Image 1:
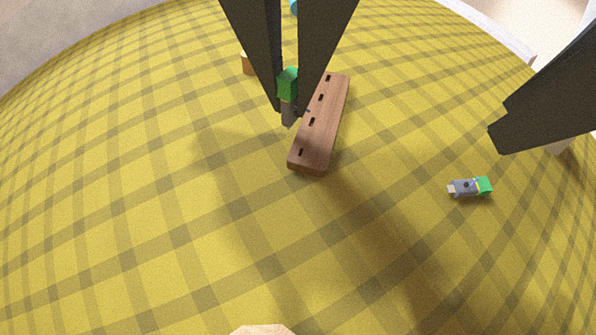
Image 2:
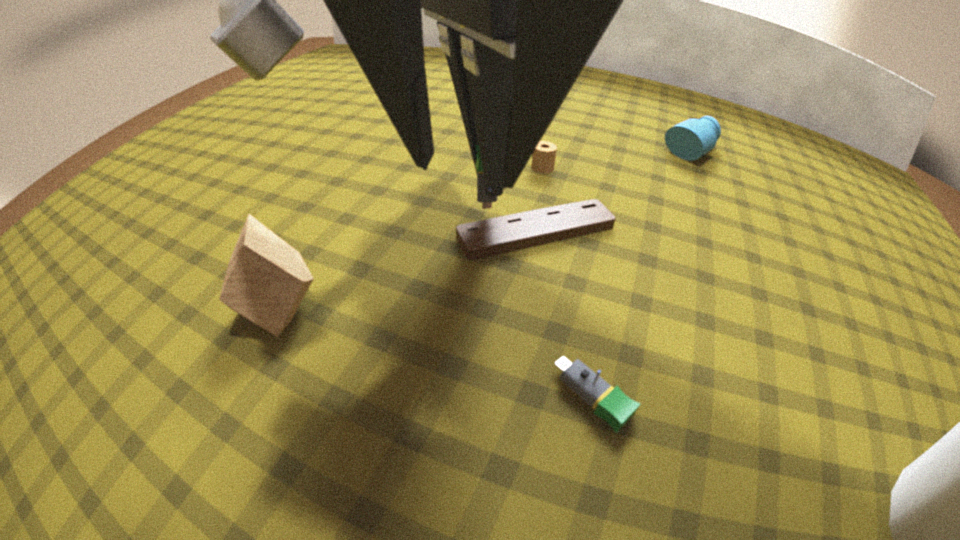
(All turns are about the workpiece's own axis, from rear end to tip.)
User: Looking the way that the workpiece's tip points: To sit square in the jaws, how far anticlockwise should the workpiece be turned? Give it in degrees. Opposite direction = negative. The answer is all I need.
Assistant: 15
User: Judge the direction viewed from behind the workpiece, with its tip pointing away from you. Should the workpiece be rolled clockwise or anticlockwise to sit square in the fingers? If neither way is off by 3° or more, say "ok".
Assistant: anticlockwise
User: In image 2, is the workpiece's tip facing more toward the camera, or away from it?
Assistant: away
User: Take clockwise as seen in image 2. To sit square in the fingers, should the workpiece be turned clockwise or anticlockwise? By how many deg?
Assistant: anticlockwise, 15°
